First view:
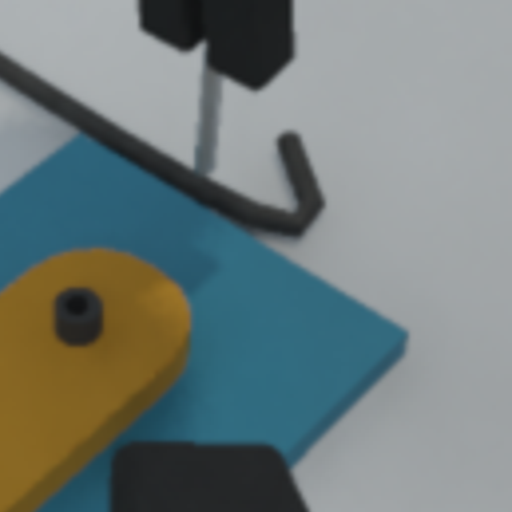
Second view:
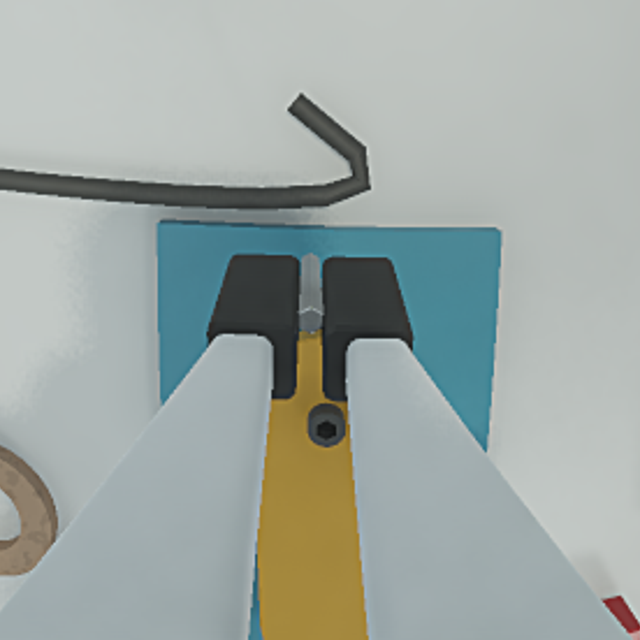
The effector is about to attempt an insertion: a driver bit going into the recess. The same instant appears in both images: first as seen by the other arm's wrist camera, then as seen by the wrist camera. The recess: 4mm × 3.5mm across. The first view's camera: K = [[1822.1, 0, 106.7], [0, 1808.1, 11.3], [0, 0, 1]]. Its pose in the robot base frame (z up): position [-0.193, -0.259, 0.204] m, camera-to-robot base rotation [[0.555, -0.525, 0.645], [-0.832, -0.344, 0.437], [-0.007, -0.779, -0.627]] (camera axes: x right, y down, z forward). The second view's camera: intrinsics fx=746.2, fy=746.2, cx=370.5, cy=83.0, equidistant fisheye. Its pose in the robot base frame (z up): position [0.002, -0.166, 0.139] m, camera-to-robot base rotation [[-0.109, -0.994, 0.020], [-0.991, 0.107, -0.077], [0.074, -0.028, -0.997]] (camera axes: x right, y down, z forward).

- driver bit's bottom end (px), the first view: (204, 170)
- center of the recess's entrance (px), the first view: (77, 305)
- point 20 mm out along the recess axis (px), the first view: (75, 201)
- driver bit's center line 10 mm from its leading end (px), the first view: (208, 118)
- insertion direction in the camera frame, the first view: [0.01, 0.78, 0.63]
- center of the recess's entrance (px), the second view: (326, 430)
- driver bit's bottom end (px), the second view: (310, 262)
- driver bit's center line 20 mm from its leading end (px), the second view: (310, 284)
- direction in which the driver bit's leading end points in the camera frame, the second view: [-0.08, 0.08, 0.99]
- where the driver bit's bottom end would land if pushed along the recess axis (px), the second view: (310, 260)
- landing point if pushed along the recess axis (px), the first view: (204, 175)

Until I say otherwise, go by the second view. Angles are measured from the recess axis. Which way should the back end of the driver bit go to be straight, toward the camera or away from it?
Away from the camera, by 3.0°.

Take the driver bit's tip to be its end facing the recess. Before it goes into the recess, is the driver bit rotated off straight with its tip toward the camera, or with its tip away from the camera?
It's rotated with its tip away from the camera.

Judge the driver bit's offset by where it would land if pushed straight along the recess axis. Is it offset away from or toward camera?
Toward

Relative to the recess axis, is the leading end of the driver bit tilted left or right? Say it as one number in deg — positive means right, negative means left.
-0.4

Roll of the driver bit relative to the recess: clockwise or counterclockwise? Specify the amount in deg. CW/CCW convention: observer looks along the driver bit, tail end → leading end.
Hard to tell from this view: somewhere between 10.0 degrees clockwise and 25.0 degrees counterclockwise. I'd look again from closer, or from another side.

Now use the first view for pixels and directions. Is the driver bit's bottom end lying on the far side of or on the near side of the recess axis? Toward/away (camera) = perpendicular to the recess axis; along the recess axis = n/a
far side

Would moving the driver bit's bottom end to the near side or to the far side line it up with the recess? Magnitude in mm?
26 mm to the near side
